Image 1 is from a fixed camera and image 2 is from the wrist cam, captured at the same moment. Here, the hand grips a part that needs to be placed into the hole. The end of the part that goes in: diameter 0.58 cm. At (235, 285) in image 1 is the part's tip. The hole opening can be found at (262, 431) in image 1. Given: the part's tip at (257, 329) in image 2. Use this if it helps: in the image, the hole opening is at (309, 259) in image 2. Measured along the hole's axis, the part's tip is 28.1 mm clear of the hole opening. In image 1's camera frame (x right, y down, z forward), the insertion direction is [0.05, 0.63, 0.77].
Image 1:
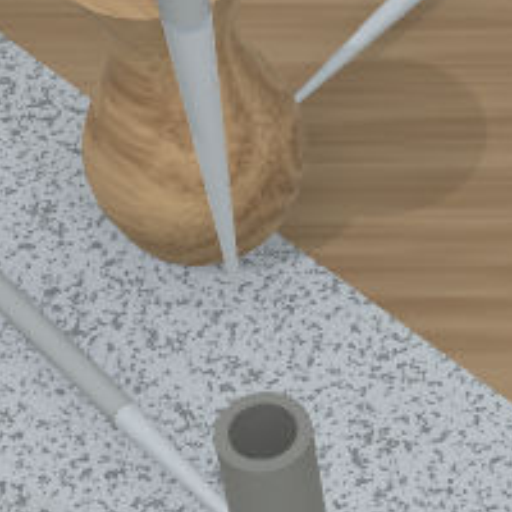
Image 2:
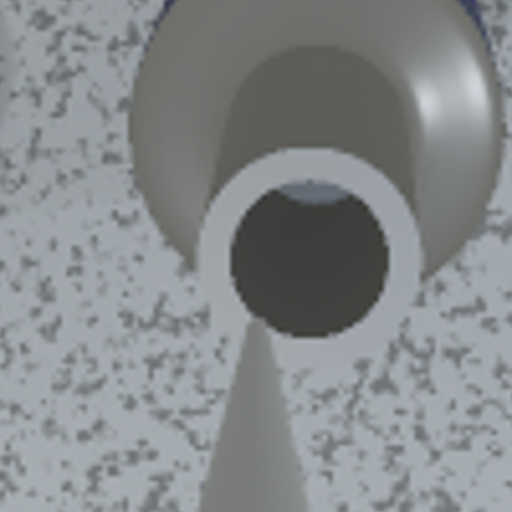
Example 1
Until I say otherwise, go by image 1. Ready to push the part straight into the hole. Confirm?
Not yet. Shift the part 3 mm closer to the camera. Then slide it straight in.
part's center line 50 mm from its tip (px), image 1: (186, 17)
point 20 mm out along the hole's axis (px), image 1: (246, 341)
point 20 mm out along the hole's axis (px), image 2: (305, 324)
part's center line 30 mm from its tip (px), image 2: (254, 465)
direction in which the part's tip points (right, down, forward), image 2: [0.00, -0.02, 1.00]
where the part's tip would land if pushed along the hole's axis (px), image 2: (268, 238)
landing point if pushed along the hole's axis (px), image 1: (259, 415)
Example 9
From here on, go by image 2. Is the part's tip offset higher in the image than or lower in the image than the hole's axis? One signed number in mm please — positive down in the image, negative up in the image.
-1
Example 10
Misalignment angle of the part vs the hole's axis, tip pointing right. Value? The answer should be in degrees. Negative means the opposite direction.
-1.1
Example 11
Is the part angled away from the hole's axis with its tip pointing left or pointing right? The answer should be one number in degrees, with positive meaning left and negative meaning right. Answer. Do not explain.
1.1
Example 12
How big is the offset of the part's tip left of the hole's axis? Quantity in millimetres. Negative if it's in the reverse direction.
2
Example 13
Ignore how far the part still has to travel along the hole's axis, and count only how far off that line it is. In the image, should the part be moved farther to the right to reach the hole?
Yes
